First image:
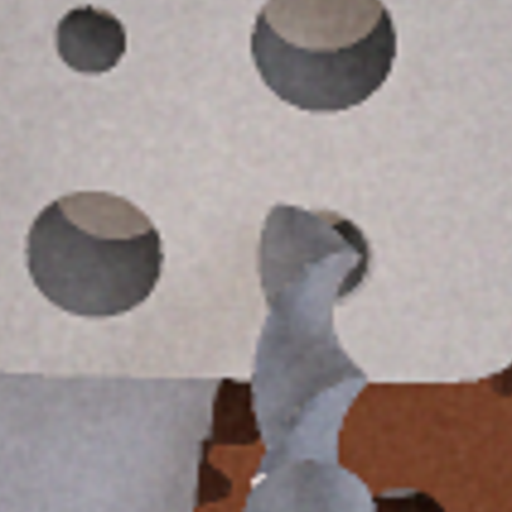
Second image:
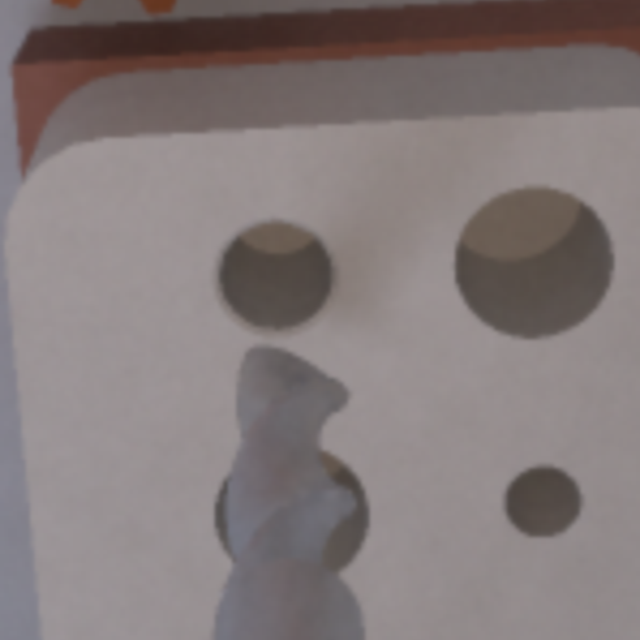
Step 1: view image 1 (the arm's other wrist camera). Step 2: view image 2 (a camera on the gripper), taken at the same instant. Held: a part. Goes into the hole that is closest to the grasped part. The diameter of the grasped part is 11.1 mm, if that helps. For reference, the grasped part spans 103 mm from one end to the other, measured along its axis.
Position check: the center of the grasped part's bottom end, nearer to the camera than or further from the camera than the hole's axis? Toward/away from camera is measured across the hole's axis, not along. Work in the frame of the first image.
Nearer
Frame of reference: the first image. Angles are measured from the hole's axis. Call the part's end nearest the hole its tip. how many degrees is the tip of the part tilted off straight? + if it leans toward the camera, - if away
+3°
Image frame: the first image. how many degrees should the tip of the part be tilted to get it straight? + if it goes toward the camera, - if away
-3°
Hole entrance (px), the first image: (319, 259)
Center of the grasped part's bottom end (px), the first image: (309, 235)
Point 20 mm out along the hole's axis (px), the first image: (319, 328)
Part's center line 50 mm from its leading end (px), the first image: (309, 468)
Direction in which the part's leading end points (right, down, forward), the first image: [0.00, -0.36, 0.93]
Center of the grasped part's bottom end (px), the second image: (293, 380)
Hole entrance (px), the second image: (276, 278)
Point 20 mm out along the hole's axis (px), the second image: (274, 347)
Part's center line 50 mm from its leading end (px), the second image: (289, 586)
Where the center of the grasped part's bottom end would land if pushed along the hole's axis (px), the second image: (293, 343)
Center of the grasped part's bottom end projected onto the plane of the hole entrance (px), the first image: (309, 202)
